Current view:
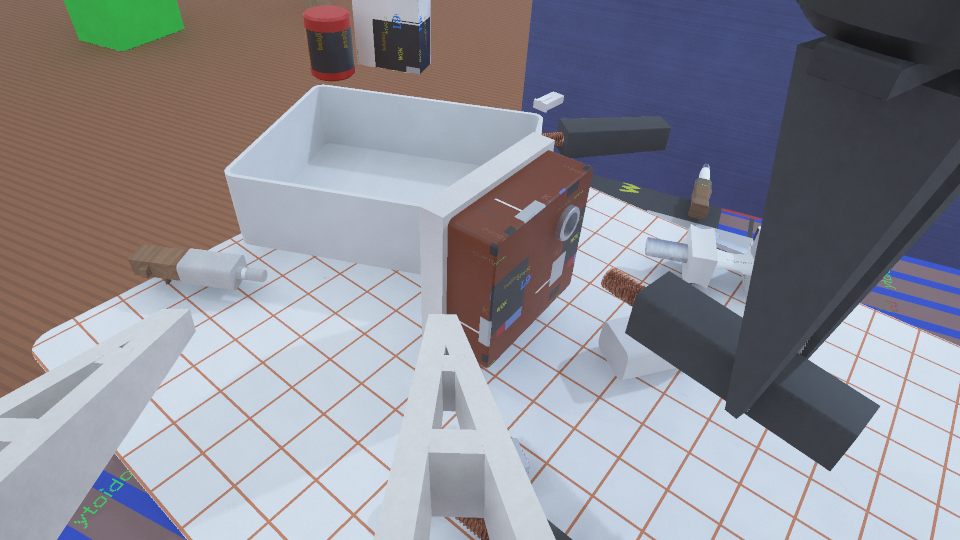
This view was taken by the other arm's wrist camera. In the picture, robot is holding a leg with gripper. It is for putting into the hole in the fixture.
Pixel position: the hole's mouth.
(570, 224)

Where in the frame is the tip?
(608, 276)

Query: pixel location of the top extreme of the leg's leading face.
(614, 266)

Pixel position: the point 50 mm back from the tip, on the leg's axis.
(718, 349)

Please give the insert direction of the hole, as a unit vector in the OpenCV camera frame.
[-0.80, -0.42, 0.43]

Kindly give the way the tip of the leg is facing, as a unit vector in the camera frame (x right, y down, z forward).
[-0.66, -0.50, 0.56]

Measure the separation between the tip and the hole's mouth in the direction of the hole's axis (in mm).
23.2 mm

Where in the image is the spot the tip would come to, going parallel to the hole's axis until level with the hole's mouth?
(559, 253)

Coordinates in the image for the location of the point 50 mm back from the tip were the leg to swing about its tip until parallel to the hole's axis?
(730, 335)

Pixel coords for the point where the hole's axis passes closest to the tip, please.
(621, 247)

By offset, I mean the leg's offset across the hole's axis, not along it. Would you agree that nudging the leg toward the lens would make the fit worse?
No

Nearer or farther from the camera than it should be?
farther

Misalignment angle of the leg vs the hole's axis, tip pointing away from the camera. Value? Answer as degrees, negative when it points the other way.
+10

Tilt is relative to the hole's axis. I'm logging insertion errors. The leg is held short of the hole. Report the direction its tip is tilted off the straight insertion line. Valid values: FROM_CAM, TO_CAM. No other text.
FROM_CAM

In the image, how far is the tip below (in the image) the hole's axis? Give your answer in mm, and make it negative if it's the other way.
+12.9
